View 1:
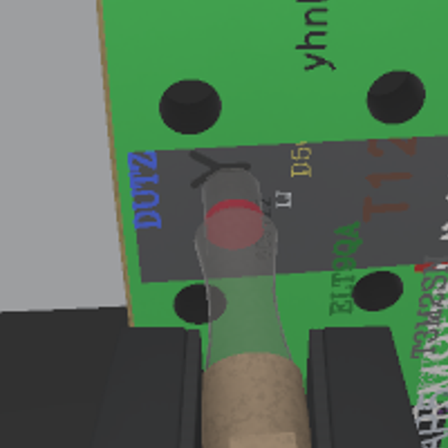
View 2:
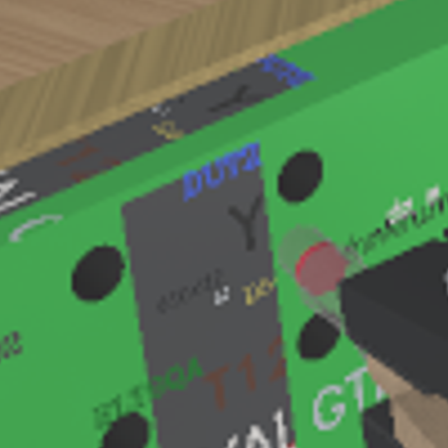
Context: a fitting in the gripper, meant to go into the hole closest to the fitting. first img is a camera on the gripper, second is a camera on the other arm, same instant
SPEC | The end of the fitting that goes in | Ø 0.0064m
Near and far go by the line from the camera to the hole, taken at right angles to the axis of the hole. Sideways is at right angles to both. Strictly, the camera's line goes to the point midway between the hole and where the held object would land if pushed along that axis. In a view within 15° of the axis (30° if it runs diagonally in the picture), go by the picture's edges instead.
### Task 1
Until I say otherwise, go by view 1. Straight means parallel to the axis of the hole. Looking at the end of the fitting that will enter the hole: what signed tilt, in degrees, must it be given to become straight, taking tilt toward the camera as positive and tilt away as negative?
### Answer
-9°
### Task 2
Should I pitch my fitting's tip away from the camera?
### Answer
Yes.
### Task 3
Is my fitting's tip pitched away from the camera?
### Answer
No.
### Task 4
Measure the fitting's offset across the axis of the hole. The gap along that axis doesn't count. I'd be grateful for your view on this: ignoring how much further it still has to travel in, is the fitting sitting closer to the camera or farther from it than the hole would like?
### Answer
farther
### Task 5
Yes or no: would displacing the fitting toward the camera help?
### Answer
Yes
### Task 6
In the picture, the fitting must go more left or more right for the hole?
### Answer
More left
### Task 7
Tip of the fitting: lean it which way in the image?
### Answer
Left
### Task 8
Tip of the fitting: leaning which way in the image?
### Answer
Right
